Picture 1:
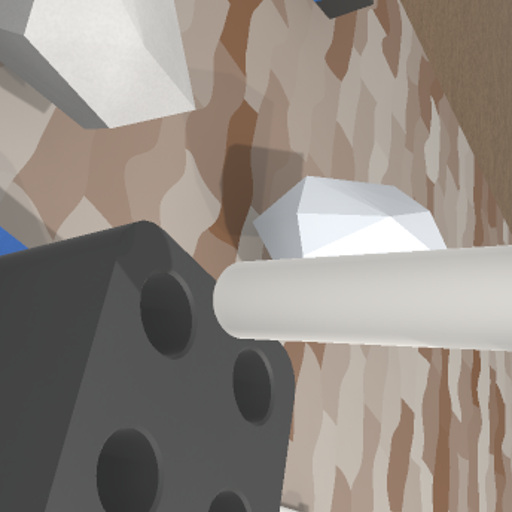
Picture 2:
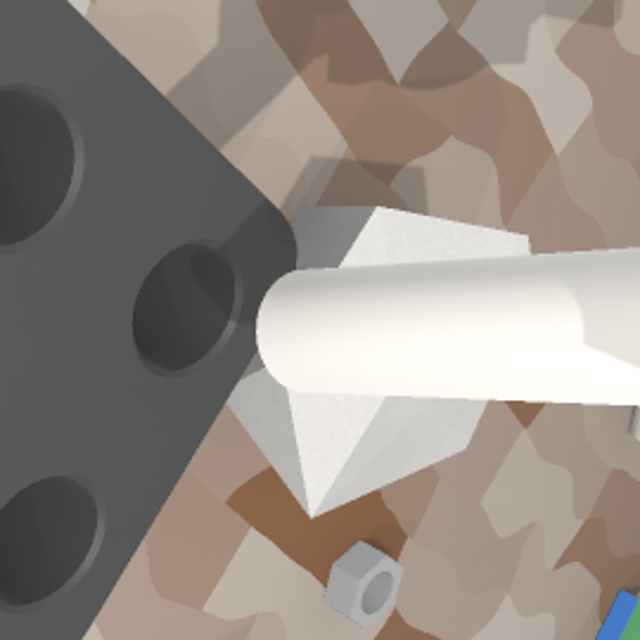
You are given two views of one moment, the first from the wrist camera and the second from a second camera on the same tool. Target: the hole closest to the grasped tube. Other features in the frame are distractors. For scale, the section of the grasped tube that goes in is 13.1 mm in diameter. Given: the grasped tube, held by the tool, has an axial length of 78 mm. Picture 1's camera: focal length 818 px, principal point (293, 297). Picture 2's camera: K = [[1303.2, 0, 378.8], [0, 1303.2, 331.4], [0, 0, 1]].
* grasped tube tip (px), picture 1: (240, 300)
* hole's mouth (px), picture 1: (170, 313)
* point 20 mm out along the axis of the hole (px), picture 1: (262, 296)
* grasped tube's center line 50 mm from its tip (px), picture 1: (489, 298)
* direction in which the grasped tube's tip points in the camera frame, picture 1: [-0.68, 0.01, 0.73]
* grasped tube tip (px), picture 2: (299, 331)
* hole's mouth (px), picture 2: (189, 309)
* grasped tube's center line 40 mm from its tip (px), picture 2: (596, 327)
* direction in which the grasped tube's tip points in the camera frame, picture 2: [-0.68, 0.01, 0.73]
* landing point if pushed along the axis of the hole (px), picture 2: (192, 283)
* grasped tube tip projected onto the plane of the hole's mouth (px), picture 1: (159, 314)
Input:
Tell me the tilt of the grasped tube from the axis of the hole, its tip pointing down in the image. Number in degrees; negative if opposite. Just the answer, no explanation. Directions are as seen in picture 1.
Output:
-6
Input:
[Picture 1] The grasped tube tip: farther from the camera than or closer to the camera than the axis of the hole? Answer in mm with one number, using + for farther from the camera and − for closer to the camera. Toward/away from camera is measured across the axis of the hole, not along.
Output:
-3.2
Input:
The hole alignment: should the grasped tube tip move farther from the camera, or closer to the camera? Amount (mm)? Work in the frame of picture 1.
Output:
farther, 3.2 mm
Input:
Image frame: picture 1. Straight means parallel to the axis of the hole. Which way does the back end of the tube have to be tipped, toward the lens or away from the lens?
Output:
Away from the lens
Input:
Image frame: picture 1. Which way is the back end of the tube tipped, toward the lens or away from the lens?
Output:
Toward the lens
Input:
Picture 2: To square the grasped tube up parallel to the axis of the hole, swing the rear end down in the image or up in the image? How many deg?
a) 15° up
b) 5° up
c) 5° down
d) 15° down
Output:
d
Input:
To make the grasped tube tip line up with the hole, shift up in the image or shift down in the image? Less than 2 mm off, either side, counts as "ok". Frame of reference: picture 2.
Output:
down
